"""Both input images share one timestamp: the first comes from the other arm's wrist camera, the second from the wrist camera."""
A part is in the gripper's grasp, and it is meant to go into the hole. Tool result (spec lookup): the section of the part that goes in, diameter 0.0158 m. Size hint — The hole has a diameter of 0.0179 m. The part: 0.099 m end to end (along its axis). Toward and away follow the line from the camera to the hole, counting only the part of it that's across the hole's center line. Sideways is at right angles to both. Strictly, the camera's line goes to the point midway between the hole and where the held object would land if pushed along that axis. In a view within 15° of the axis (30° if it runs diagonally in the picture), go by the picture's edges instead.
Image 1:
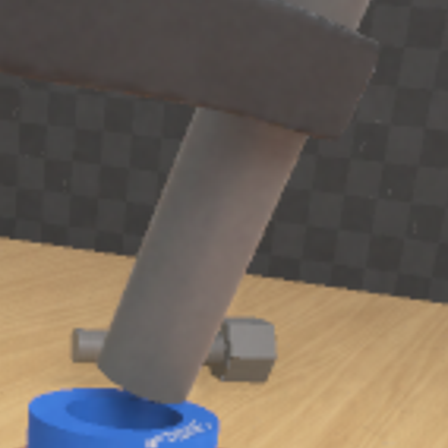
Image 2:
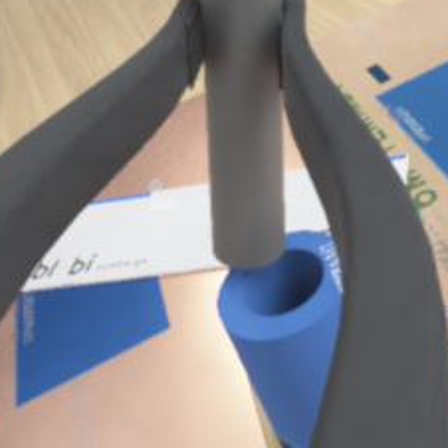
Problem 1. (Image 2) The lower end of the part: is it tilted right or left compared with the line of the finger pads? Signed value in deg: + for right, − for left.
0

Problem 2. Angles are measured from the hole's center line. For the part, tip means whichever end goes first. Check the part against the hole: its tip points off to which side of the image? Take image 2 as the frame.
Left

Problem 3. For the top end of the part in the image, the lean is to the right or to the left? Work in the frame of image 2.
right

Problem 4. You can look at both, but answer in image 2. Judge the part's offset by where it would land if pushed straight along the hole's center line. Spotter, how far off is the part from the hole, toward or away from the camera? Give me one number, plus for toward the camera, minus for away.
-11.7 mm

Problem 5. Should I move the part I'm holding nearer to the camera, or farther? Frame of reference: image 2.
I should move it nearer.

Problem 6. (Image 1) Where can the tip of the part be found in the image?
(142, 378)

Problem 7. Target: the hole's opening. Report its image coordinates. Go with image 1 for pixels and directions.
(124, 412)

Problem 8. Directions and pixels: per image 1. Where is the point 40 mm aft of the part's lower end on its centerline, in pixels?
(249, 128)

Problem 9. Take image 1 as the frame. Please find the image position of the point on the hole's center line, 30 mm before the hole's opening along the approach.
(143, 202)

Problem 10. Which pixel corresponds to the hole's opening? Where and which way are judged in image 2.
(282, 281)

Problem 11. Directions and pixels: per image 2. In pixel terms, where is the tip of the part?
(249, 246)

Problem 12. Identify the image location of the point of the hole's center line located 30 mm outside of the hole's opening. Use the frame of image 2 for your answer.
(232, 166)

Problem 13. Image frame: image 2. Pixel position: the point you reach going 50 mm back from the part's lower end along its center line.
(242, 28)

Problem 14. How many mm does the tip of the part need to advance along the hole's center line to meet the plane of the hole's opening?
2.7 mm

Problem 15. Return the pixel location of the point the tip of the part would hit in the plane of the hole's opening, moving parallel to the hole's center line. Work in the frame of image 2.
(253, 255)

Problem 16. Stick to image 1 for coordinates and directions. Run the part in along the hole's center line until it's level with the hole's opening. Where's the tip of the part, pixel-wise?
(140, 394)
